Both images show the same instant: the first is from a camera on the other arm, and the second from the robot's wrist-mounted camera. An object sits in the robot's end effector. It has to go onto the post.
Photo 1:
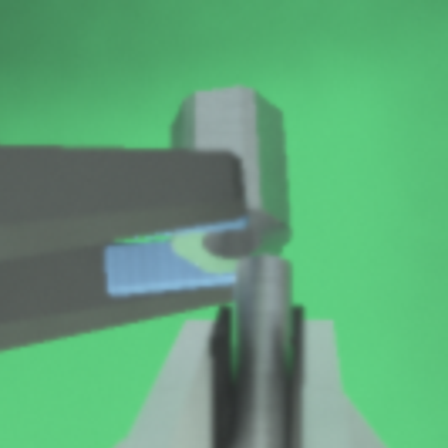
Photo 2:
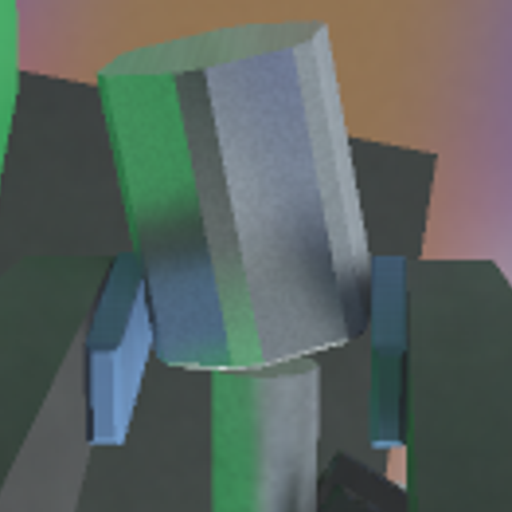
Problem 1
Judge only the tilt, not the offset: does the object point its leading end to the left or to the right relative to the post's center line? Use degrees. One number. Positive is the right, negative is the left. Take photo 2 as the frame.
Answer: +11

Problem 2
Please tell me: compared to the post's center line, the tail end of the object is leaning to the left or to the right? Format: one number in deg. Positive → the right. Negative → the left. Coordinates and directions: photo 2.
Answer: -11

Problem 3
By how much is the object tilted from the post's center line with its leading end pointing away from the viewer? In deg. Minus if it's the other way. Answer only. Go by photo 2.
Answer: +3

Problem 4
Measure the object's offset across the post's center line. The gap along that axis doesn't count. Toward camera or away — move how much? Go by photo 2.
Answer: 4.0 mm away from the camera.
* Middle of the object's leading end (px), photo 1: (231, 242)
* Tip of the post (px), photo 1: (264, 266)
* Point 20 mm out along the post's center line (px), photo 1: (266, 123)
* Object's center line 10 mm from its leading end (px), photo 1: (229, 178)
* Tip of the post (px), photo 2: (265, 364)
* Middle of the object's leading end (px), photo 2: (269, 334)
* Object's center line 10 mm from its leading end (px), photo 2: (239, 186)
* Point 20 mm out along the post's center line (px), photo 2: (265, 66)
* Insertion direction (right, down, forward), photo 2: [-0.02, 0.97, 0.23]
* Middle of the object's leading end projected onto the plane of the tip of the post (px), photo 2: (269, 379)
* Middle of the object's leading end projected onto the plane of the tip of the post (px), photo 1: (231, 264)
